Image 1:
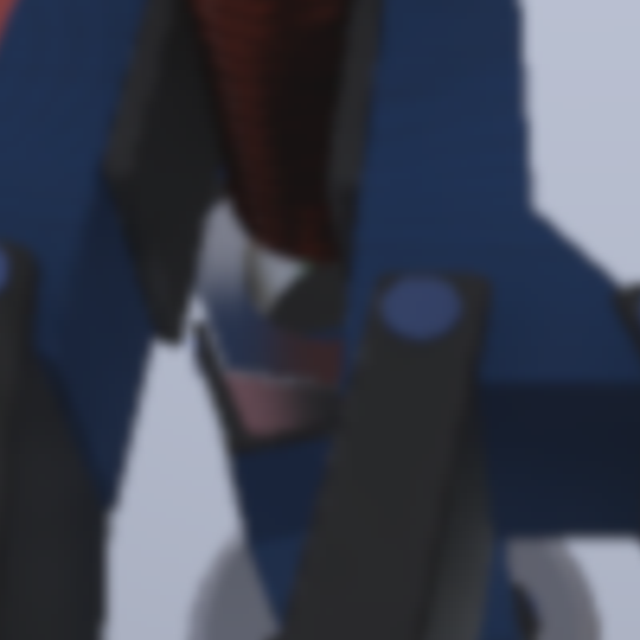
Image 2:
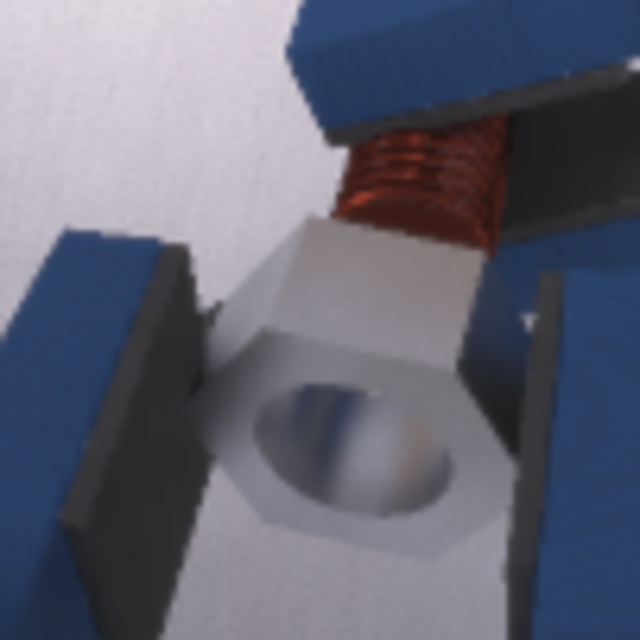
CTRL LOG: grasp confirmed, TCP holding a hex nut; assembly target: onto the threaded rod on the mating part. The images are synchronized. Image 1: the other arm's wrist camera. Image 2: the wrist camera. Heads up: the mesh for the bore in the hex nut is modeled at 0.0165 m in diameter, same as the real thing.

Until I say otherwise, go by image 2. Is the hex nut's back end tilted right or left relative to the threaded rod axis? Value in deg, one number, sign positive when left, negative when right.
4
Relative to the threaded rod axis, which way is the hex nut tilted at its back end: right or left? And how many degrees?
left, 4 degrees
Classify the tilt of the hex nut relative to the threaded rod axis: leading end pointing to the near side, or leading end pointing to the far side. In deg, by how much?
near side, 3 degrees
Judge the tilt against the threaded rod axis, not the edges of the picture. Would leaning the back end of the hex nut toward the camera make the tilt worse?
No
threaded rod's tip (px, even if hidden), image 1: (318, 197)
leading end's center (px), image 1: (330, 264)
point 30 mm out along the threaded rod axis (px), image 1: (351, 366)
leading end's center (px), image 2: (388, 336)
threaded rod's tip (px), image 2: (408, 255)
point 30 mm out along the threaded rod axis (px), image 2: (354, 502)
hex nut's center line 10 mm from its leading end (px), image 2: (362, 421)
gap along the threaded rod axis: 10.9 mm
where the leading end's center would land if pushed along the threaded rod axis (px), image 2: (406, 254)
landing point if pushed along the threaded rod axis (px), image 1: (317, 197)
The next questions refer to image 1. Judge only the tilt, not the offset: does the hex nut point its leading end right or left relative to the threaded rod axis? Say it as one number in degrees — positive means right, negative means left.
-2
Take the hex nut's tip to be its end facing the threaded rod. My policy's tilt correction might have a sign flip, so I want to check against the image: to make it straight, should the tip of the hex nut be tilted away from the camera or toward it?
The tip should be tilted away from the camera.
